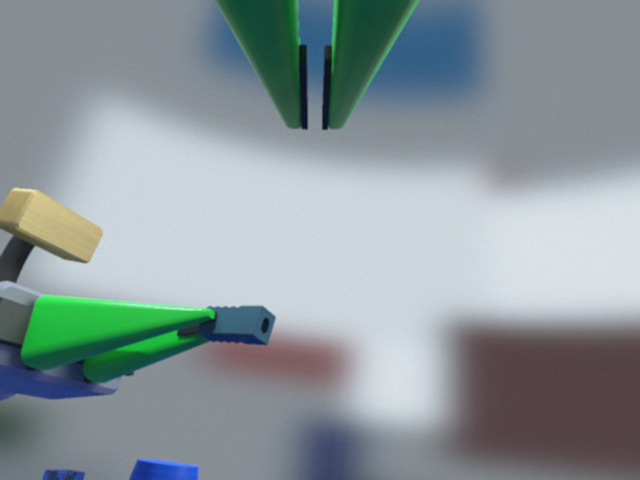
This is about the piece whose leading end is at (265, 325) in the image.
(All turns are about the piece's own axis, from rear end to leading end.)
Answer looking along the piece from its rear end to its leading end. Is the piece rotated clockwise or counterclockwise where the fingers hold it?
Counterclockwise
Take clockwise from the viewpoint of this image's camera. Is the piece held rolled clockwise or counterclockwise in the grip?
Clockwise
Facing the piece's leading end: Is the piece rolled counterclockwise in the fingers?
No
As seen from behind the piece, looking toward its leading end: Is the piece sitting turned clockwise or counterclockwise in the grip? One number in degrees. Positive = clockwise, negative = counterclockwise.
-8.4
